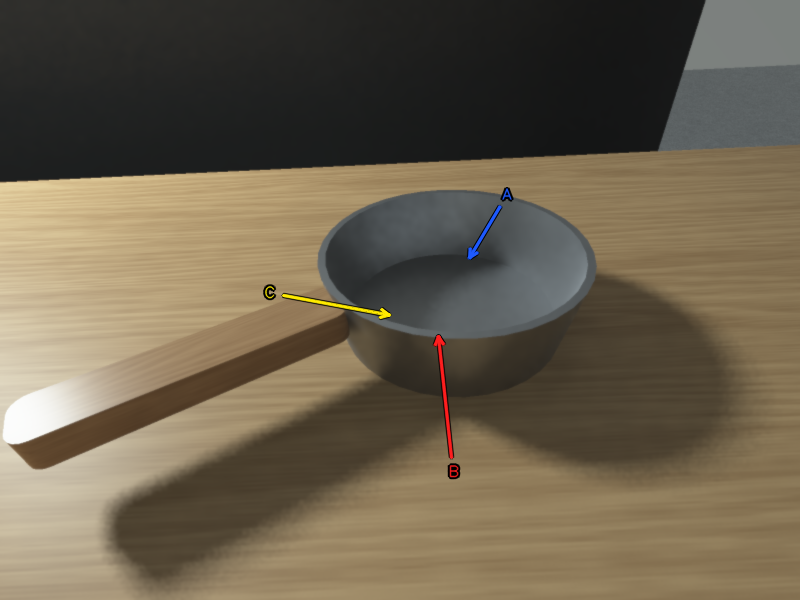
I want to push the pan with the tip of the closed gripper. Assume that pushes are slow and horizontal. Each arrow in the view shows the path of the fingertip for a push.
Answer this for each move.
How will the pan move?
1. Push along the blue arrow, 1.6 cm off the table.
It slides along with almost no turn.
